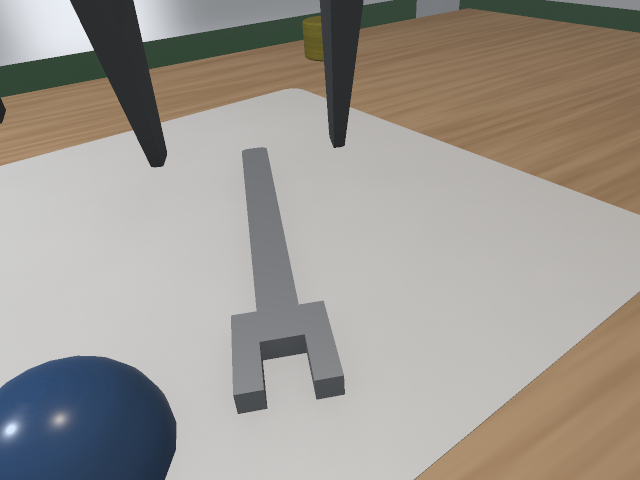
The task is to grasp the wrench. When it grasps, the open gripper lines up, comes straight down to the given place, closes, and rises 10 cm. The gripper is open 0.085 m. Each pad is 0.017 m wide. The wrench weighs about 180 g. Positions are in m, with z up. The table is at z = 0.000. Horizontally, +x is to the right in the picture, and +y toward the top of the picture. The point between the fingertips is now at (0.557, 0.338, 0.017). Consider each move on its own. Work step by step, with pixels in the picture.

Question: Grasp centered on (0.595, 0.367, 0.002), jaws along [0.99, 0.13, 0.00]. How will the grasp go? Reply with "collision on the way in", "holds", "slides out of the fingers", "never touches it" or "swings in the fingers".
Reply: Open fingertips: (251, 160) and (397, 144)
Their height above the table: 0.002 m
Way in: a finger hits the wrench at (250, 148).
Answer: collision on the way in

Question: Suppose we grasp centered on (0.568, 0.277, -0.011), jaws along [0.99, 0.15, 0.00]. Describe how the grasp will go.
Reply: Open fingertips: (167, 282) and (361, 255)
Their height above the table: -0.011 m
Way in: a finger hits the table at (367, 226).
Answer: A finger hits the table on the way in.

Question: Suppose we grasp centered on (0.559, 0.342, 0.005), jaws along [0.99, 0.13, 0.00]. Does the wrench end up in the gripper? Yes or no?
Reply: Open fingertips: (177, 179) and (337, 161)
Their height above the table: 0.005 m
Way in: clear.
The fingers overlap it by 0.003 m from their tips.
Width at the pads: 0.014 m
Once gripped, the pads press on it head-on.
Weight: about 180 g
Center of mass: (268, 244), 0.070 m horizontally from the middle of where it's gripped
The pads can hold that.
Answer: Yes
